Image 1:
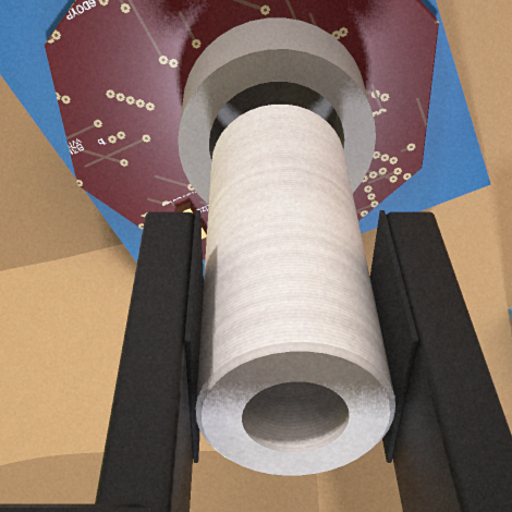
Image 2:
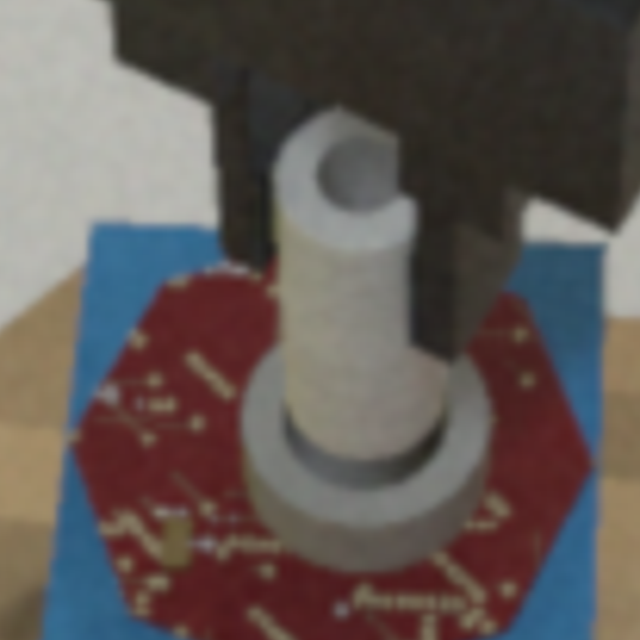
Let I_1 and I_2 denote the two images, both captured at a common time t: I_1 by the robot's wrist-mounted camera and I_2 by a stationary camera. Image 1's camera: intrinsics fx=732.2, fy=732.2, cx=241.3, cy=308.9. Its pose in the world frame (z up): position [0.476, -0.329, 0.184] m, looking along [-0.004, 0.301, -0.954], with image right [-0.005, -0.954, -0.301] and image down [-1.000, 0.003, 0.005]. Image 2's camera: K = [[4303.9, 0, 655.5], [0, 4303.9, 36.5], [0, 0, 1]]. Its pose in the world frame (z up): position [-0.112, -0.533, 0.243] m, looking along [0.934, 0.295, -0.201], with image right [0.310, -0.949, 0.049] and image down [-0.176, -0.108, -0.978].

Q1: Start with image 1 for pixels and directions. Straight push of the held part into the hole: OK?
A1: Yes. It's lined up and straight, so slide it straight in.
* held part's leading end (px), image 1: (278, 166)
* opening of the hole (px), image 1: (276, 146)
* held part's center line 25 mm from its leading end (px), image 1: (283, 243)
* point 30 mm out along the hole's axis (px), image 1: (283, 233)
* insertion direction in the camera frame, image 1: [0.00, -0.66, 0.75]
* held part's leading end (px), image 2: (365, 388)
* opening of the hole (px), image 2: (365, 416)
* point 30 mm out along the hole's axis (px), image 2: (364, 320)
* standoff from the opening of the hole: 8.4 mm
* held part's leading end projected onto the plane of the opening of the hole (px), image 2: (366, 415)
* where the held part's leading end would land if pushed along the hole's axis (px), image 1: (276, 144)
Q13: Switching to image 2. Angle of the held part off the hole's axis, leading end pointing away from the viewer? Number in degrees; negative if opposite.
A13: 0
